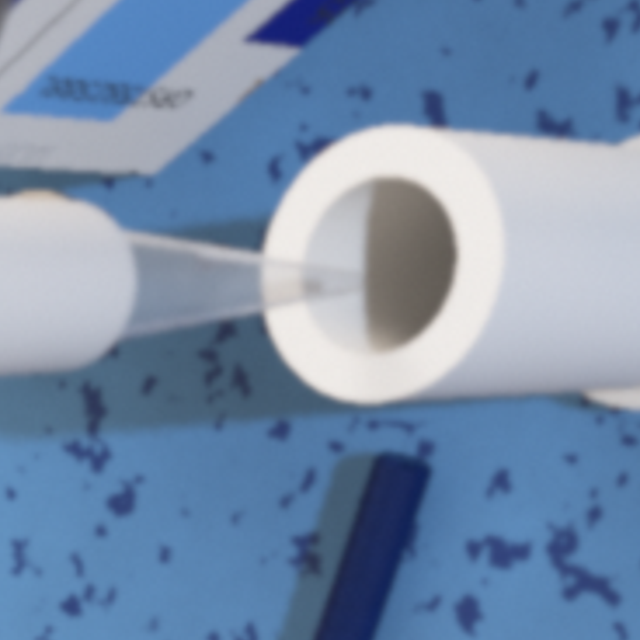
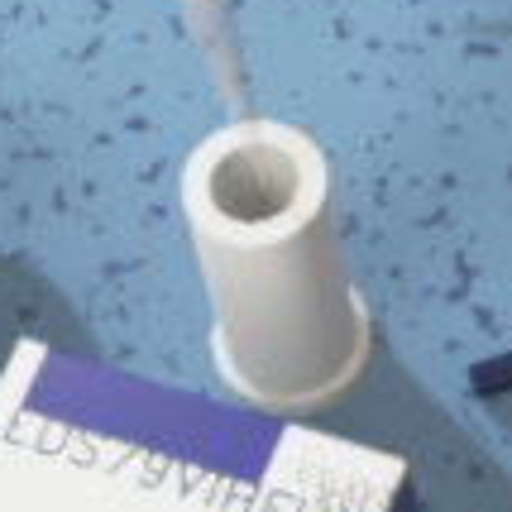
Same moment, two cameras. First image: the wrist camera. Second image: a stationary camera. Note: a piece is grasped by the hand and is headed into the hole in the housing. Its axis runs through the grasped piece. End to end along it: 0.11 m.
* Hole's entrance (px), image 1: (377, 266)
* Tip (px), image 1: (354, 281)
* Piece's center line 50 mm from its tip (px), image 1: (75, 286)
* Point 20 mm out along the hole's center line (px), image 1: (246, 263)
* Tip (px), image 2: (264, 180)
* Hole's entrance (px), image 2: (254, 183)
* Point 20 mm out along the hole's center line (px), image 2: (238, 119)
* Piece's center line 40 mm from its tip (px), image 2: (214, 21)
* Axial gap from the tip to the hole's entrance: 1 mm
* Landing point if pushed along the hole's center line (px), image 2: (265, 184)
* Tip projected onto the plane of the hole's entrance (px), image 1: (362, 281)
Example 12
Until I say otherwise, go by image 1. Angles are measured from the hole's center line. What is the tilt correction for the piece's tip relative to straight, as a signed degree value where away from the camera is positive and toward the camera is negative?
-9°
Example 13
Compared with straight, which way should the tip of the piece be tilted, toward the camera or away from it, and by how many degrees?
Toward the camera, 9°
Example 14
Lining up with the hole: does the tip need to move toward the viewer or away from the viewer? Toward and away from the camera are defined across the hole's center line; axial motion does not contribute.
Toward
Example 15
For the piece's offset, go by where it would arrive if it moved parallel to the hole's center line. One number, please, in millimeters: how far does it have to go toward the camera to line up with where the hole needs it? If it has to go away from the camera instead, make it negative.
+1 mm
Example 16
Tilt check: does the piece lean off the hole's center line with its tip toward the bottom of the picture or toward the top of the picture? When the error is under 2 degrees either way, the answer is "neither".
neither
